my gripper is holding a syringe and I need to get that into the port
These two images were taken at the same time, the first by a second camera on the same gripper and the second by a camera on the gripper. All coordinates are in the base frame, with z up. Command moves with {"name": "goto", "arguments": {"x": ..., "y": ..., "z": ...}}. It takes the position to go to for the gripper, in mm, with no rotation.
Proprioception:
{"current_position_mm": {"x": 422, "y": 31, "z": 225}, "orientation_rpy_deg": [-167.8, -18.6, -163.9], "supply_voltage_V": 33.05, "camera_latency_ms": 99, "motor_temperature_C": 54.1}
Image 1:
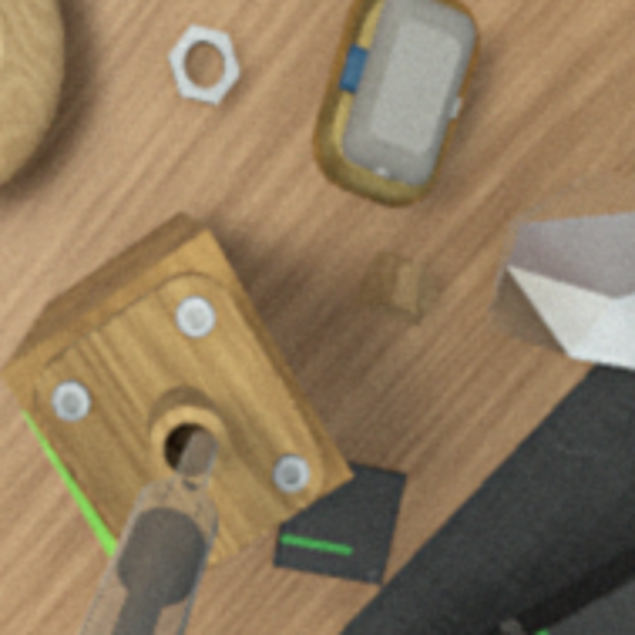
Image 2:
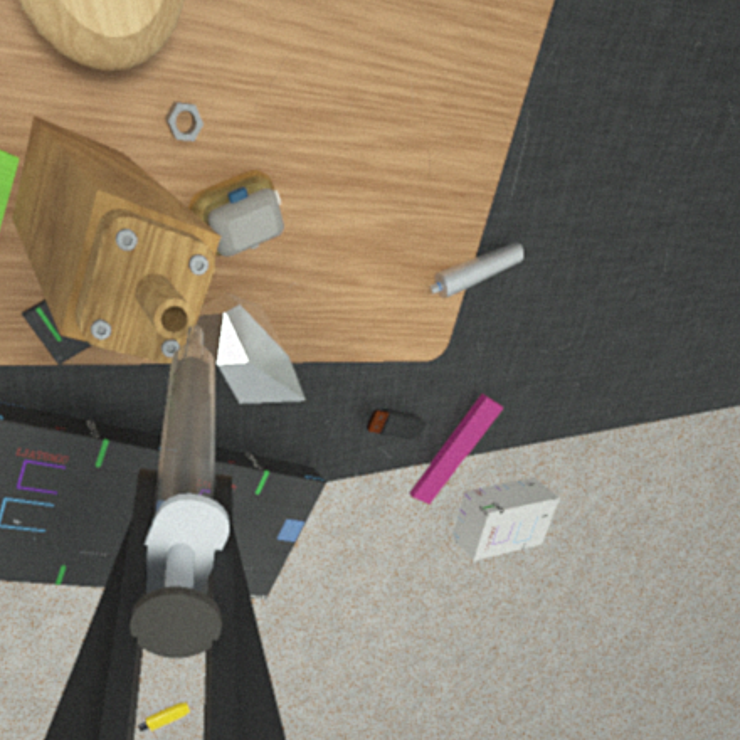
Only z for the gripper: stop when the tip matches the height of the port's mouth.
{"name": "goto", "arguments": {"x": 422, "y": 31, "z": 216}}

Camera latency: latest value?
99 ms
